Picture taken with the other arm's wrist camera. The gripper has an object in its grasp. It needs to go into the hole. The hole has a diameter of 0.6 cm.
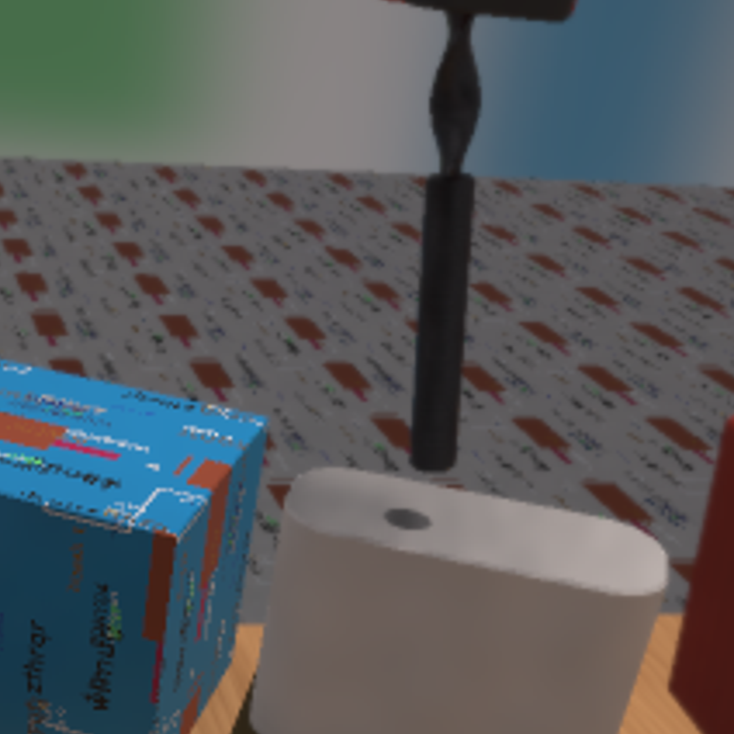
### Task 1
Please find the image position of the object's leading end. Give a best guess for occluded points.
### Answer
(432, 467)
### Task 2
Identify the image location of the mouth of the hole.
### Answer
(407, 519)
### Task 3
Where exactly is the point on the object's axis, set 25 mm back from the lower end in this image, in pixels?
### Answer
(445, 261)
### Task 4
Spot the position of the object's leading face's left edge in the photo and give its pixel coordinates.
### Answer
(413, 467)
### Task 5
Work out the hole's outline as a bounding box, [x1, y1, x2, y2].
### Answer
[383, 508, 430, 530]
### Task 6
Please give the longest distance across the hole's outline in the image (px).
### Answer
48
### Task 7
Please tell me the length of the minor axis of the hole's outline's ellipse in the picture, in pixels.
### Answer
20
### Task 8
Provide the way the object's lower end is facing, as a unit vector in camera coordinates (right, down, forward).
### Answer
[0.03, 0.94, 0.35]
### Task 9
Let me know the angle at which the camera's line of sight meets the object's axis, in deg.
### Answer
75
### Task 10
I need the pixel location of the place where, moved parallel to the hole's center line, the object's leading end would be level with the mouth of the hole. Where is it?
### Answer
(420, 520)
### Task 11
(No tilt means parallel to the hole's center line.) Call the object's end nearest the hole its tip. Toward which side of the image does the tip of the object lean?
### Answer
Right
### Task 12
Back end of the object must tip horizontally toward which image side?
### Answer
Right
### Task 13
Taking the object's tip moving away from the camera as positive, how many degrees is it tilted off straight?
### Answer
-7°
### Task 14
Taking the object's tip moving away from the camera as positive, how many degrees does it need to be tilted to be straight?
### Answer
7°
